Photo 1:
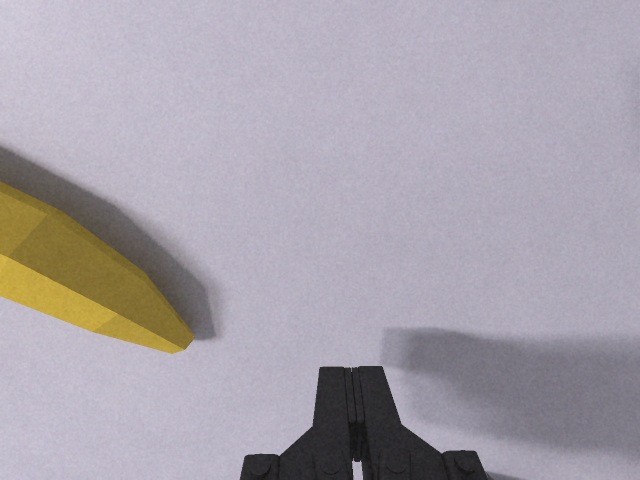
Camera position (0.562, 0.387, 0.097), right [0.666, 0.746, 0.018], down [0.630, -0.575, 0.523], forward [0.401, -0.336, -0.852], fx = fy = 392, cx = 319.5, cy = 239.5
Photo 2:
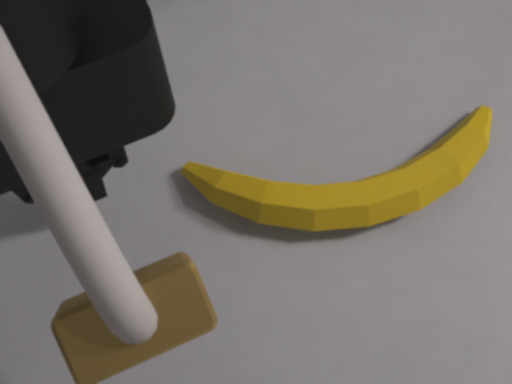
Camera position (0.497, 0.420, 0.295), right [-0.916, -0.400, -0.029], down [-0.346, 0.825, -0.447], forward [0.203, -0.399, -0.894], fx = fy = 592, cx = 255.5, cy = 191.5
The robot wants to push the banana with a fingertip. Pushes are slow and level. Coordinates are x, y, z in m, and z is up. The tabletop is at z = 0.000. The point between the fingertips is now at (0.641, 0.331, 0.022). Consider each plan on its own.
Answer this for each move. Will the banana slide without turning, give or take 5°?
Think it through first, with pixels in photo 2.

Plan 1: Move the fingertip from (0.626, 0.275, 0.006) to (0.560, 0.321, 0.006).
Center of mass: (355, 185)
Path: (166, 132) to (236, 240)
Looking along the push, its line passes 0.069 m right of the center of mass.
Pushing on the right turns it counterclockwise.
Answer: No

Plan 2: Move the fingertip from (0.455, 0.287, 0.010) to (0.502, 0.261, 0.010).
Center of mass: (355, 185)
Path: (453, 255) to (380, 181)
Looking along the push, its line passes 0.012 m right of the center of mass.
Pushing on the right turns it counterclockwise.
Answer: No
